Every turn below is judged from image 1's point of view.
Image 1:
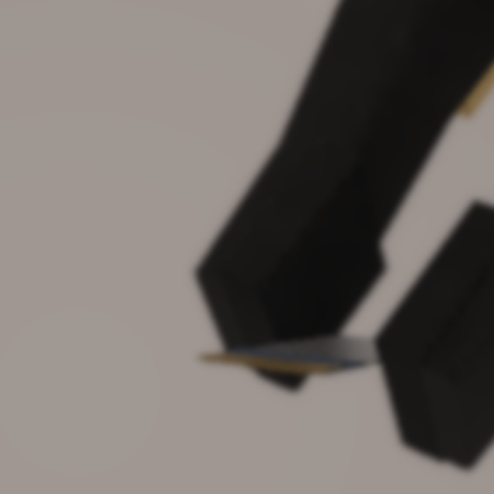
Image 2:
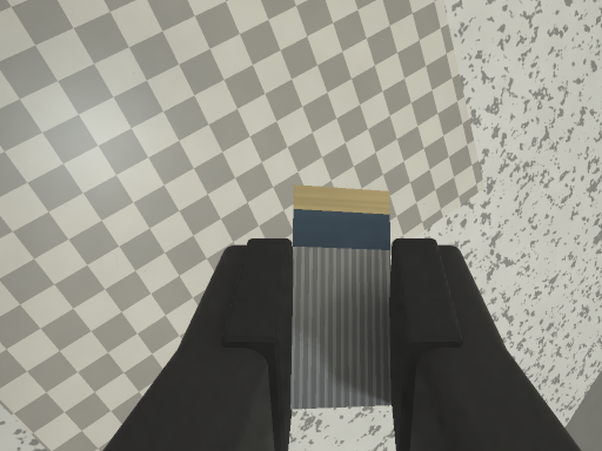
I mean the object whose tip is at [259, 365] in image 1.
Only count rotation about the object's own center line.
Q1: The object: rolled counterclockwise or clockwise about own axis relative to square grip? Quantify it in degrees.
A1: 17° counterclockwise
